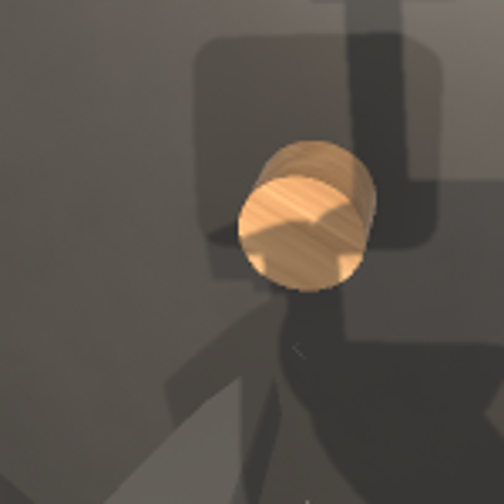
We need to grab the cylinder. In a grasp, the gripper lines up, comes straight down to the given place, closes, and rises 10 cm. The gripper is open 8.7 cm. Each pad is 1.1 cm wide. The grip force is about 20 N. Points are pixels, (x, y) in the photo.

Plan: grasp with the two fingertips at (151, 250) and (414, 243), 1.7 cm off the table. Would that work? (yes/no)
yes
